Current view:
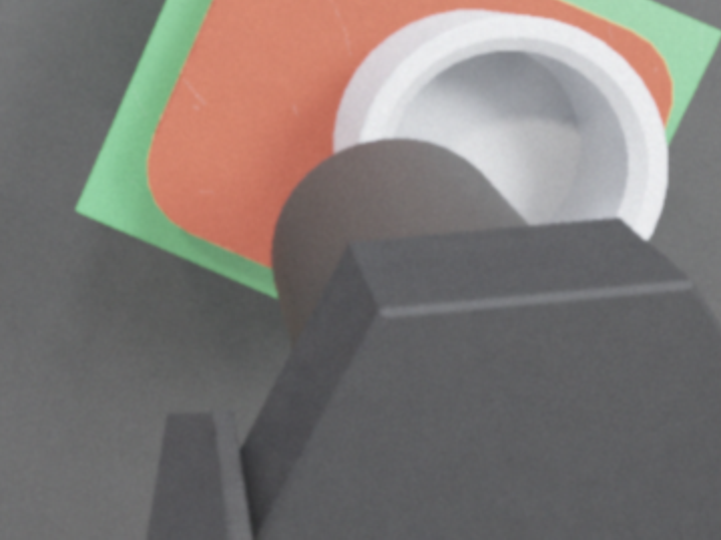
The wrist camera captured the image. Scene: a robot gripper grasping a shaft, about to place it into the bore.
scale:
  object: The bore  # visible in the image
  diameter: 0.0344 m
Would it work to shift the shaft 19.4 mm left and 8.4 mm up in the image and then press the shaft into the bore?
Not yet. That move goes the wrong way. Tilt the shaft's rear end 2 degrees left and 9 degrees up in the image, pivoting on its tip. Move the shaft 19.4 mm right and 8.4 mm up in the image. Then guide it straight in.
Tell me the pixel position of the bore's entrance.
(511, 170)
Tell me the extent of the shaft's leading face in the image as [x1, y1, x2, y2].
[270, 137, 510, 361]
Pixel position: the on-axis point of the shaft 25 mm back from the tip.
(439, 342)
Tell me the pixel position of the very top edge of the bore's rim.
(515, 50)
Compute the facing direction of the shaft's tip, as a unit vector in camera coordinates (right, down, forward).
[0.00, -0.24, 0.97]
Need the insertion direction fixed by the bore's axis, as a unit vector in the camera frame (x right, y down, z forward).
[0.04, -0.09, 1.00]
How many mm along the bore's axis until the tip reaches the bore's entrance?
14.3 mm
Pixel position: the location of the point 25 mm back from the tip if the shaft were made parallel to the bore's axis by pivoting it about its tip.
(431, 308)
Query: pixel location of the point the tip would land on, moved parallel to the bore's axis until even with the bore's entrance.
(373, 227)
